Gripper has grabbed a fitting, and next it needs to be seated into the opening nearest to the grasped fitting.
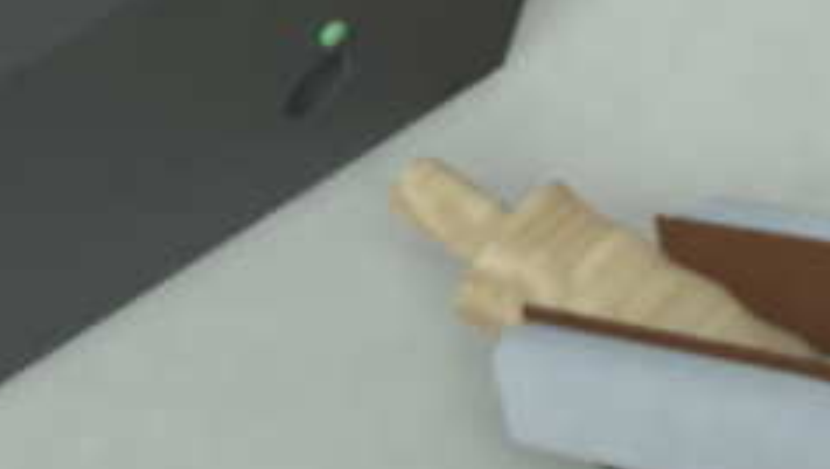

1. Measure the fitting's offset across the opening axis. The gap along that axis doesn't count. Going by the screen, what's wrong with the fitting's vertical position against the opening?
It's low
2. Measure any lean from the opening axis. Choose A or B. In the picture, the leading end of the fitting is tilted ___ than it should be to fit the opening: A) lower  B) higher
A
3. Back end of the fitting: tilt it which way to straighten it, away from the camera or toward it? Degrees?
Toward the camera, 5°
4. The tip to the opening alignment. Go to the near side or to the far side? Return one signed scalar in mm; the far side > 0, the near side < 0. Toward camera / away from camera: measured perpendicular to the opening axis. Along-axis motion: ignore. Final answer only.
-0.8
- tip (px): [406, 180]
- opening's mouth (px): [317, 87]
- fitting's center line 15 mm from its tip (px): [555, 280]
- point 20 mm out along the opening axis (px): [488, 236]
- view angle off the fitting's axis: 73°
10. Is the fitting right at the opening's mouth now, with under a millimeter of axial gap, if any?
no
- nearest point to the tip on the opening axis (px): [411, 169]
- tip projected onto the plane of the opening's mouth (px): [313, 98]
